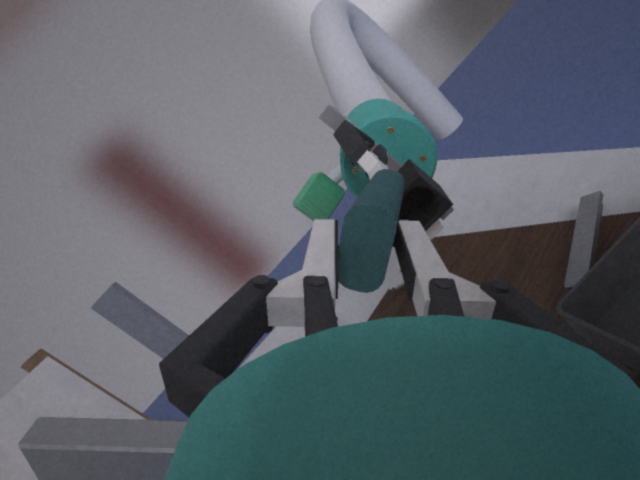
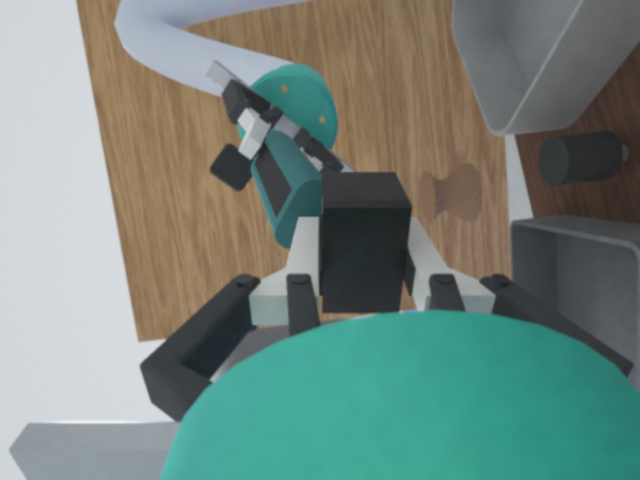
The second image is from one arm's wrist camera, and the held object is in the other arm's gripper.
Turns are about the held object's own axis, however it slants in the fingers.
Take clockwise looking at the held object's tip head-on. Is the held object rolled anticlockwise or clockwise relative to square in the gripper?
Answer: anticlockwise

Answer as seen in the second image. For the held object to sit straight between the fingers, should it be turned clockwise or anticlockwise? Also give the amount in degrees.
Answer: clockwise, 9°

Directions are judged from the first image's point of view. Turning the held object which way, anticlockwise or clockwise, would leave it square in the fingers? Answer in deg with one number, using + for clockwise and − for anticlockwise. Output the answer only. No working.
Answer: -9

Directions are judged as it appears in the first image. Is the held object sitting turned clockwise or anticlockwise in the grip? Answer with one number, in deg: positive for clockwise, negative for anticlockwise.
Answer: 9
